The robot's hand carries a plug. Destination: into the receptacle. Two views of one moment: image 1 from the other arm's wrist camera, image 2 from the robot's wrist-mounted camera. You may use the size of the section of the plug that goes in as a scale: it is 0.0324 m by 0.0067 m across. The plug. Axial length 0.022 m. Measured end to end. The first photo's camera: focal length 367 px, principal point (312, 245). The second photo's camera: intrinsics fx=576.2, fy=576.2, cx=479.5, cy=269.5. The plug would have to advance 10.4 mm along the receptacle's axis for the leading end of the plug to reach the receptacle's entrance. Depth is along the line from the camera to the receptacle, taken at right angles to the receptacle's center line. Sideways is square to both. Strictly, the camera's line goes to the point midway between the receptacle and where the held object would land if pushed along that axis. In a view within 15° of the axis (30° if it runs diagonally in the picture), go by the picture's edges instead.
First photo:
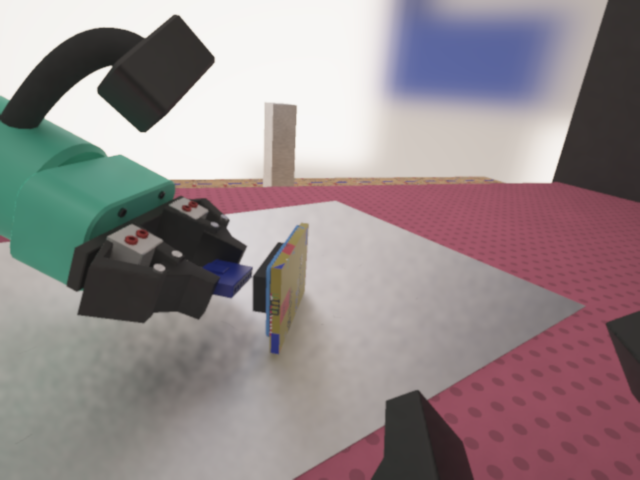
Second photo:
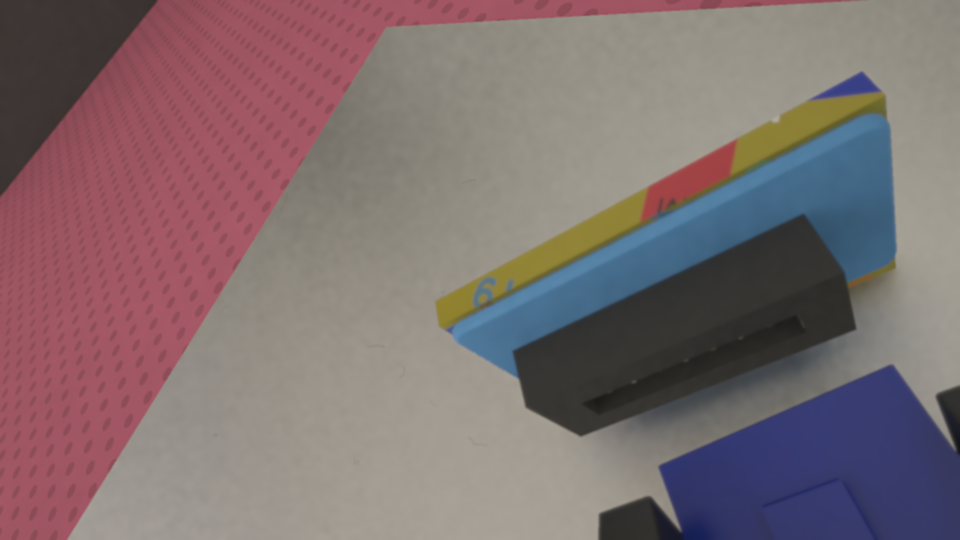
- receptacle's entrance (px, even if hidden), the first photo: (266, 273)
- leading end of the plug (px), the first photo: (243, 281)
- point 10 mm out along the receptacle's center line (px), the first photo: (248, 271)
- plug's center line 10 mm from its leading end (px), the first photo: (225, 277)
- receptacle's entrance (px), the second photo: (689, 369)
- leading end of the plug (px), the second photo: (772, 424)
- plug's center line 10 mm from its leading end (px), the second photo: (811, 498)
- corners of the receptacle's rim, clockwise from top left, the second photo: (580, 403), (799, 313), (806, 332), (598, 415)
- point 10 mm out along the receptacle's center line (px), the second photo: (717, 434)
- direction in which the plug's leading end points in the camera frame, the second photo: [-0.15, -0.75, 0.65]
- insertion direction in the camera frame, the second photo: [-0.17, -0.78, 0.60]
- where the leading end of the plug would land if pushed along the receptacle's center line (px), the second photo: (739, 357)
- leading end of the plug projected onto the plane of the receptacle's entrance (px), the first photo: (262, 284)

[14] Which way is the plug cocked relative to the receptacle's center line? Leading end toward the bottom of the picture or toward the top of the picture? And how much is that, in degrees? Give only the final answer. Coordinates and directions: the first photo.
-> 2.9° down

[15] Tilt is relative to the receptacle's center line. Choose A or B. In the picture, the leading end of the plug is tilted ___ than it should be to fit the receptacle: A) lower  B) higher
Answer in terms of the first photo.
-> A

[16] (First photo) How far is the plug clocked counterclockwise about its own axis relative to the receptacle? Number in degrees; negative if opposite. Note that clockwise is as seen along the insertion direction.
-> +8.2

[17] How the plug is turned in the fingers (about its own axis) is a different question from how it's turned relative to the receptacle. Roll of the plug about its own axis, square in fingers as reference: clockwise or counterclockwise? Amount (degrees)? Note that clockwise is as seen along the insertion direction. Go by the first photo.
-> 8.2° counterclockwise

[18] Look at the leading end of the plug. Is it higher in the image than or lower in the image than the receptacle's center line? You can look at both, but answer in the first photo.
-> lower

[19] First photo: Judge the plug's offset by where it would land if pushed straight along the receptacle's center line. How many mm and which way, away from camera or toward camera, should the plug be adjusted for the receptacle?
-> 4.6 mm away from the camera.

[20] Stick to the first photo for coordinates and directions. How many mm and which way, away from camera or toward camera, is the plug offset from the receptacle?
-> 4.6 mm toward the camera.

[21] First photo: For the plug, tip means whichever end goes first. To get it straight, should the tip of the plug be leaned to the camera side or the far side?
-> Lean it 2.8° to the camera side.

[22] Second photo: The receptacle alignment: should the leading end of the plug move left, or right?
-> left
